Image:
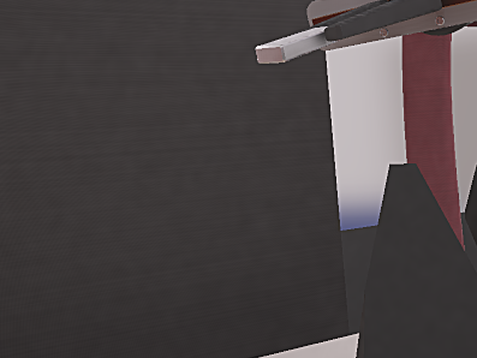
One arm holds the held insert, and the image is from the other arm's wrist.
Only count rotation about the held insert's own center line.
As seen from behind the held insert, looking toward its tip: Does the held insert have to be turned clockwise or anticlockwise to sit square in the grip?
Clockwise
